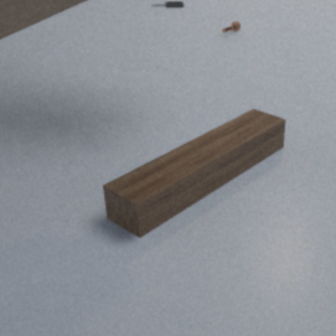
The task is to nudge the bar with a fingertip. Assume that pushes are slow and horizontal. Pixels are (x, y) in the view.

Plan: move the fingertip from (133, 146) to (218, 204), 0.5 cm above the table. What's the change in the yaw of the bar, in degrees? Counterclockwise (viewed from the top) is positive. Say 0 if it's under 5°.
36
